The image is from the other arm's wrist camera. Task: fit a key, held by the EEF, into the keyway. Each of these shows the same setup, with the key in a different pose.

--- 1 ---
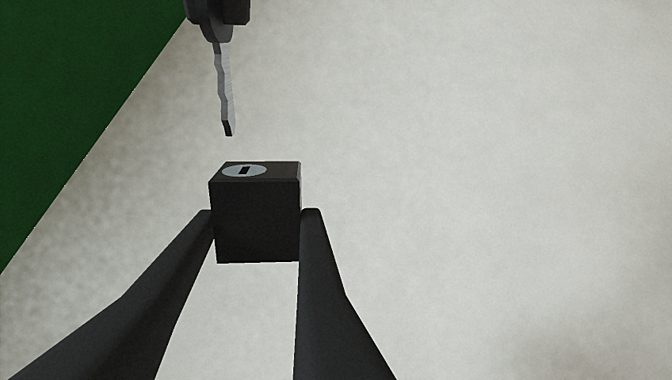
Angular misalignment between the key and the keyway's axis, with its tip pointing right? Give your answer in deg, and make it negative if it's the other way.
1

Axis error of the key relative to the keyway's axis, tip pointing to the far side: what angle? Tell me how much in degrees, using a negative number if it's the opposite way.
3

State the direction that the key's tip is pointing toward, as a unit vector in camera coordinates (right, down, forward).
[-0.01, 0.92, 0.39]

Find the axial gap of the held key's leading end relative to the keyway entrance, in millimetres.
12 mm

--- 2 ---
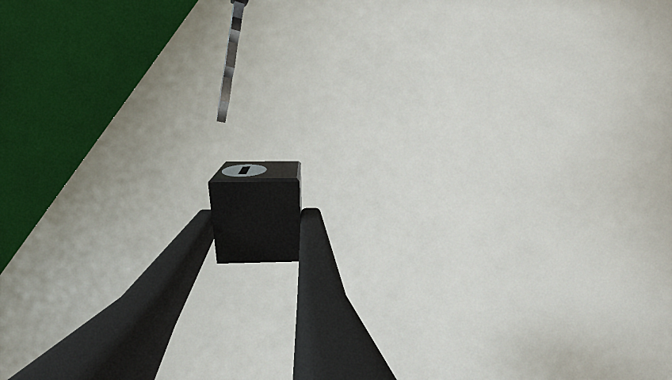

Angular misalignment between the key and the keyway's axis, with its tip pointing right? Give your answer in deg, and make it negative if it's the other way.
-13

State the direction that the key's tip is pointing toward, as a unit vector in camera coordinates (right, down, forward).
[-0.25, 0.92, 0.31]

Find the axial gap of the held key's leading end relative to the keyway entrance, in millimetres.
20 mm

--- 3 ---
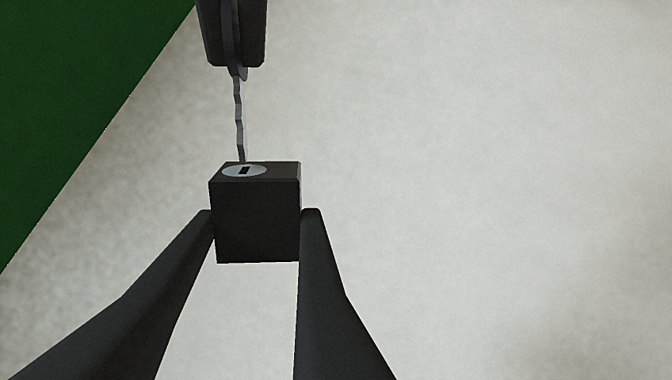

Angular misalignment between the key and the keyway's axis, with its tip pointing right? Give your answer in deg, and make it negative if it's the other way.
-1

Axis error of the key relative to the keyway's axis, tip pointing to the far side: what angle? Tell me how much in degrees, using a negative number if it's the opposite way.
-15

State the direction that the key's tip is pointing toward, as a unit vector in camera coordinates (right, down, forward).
[0.04, 1.00, 0.08]

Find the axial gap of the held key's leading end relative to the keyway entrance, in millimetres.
3 mm

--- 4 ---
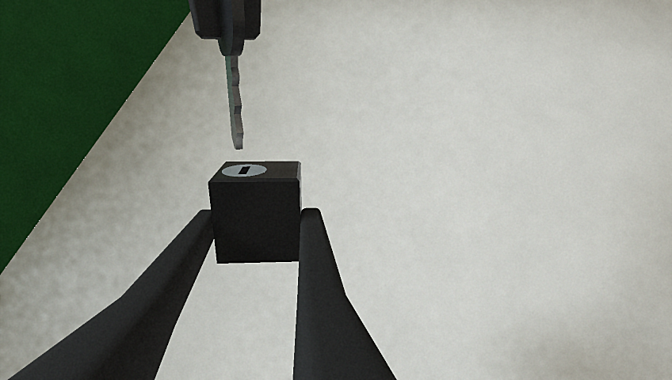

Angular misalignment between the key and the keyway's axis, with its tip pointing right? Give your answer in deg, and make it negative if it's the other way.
0

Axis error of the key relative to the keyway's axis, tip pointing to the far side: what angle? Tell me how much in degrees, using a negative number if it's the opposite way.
0

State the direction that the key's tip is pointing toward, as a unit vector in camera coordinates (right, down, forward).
[-0.01, 0.94, 0.33]

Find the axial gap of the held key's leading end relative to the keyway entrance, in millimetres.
8 mm

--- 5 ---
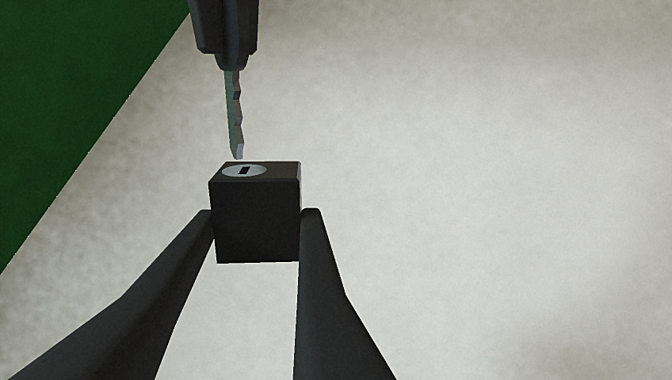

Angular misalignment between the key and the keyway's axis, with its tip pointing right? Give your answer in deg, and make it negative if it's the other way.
0

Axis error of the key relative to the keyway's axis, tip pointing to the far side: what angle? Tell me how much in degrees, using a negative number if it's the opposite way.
-1

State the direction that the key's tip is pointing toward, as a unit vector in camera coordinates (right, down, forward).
[-0.01, 0.95, 0.32]

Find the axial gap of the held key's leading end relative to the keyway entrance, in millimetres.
4 mm

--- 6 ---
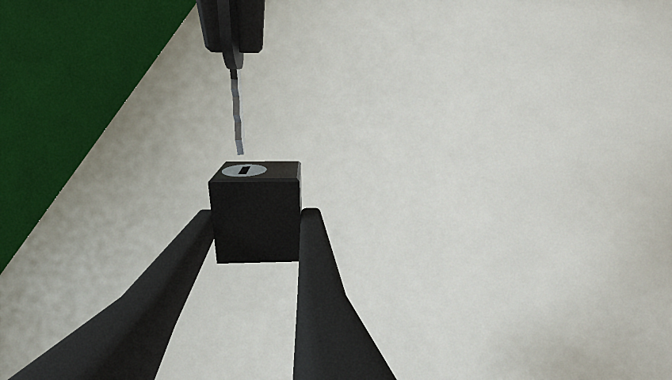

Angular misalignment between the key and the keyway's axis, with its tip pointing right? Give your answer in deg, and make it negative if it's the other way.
0

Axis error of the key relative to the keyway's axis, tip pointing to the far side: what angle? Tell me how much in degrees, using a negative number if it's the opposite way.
0

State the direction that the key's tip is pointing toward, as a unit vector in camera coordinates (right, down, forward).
[-0.02, 0.94, 0.34]

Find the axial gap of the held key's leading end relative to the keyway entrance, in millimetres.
5 mm

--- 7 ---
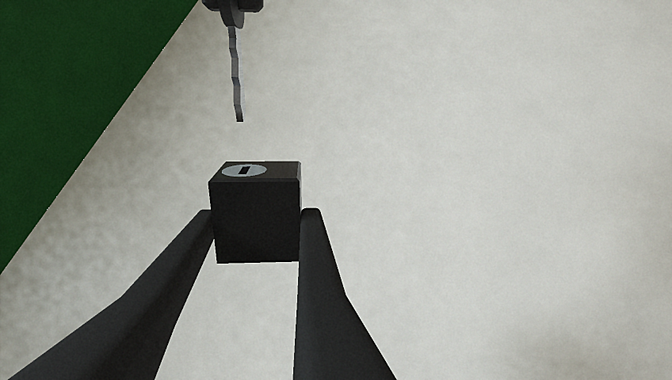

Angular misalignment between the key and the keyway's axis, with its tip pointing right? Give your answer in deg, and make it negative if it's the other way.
0

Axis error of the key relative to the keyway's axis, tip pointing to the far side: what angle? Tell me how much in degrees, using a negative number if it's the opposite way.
0

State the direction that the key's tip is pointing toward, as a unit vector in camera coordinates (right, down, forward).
[-0.01, 0.94, 0.33]

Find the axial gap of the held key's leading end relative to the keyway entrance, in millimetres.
16 mm

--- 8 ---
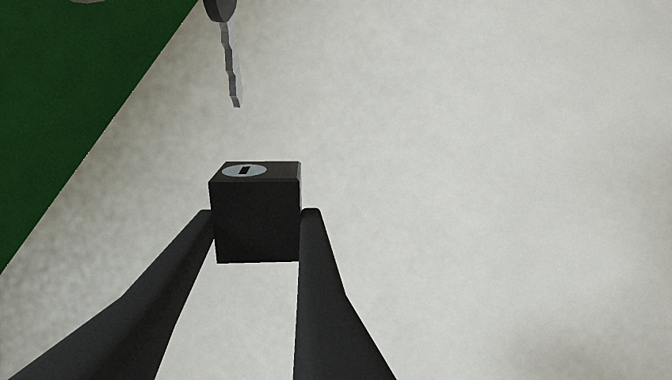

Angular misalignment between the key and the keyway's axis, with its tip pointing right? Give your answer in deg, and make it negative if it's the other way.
3

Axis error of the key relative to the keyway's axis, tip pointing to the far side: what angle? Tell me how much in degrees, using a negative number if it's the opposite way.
25

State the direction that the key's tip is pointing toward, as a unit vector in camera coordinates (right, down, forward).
[-0.07, 0.72, 0.69]

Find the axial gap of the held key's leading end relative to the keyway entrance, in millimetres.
21 mm
